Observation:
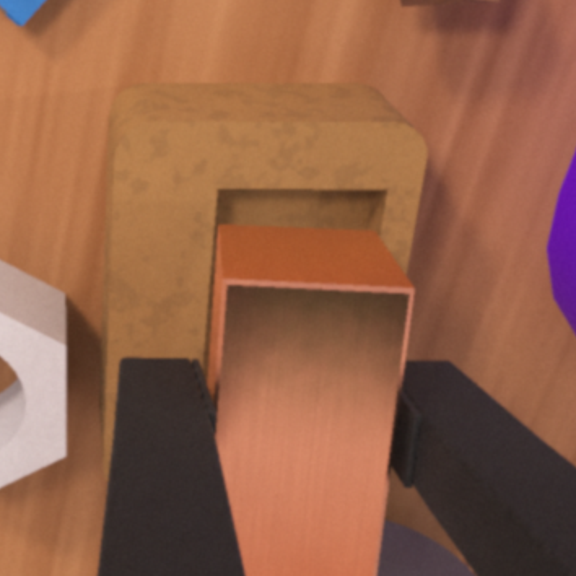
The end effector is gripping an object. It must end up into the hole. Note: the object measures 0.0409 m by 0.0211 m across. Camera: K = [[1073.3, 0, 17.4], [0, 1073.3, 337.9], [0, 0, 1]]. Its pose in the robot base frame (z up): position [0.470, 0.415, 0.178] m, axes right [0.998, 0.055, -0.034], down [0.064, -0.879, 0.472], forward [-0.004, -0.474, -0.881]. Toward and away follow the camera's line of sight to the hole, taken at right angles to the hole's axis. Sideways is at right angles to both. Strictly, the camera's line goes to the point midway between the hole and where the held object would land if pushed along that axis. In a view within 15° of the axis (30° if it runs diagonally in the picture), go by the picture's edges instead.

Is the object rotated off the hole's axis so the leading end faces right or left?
Right
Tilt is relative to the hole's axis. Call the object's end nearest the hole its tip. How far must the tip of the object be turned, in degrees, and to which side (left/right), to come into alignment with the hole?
3 degrees, left
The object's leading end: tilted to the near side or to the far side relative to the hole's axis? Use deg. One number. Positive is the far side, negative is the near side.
12
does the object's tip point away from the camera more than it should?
yes
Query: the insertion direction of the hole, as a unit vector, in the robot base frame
[0.00, 0.00, -1.00]
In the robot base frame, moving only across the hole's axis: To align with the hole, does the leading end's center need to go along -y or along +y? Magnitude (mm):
-y, 3 mm
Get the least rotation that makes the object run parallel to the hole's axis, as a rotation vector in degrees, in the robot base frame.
[9, 8, 0]
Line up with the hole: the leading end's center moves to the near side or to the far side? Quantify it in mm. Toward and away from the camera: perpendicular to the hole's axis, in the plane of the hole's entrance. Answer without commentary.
Far side, 5 mm
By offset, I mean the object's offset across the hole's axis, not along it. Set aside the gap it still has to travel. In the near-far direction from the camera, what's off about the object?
It's too near the camera.
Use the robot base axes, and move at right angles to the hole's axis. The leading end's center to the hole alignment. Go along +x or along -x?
+x
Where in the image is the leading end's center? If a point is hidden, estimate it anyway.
(282, 364)
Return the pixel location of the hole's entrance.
(286, 321)
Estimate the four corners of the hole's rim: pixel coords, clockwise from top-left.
(217, 188), (387, 189), (346, 439), (196, 438)
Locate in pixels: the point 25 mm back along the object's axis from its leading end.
(297, 433)
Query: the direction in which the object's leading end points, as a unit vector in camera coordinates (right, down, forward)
[0.16, -0.32, 0.94]
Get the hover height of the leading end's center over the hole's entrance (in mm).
19 mm
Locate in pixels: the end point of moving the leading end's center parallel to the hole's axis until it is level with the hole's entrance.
(260, 305)
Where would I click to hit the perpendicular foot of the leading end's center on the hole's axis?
(310, 382)
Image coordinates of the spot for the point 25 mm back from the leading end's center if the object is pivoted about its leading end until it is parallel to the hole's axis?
(319, 463)
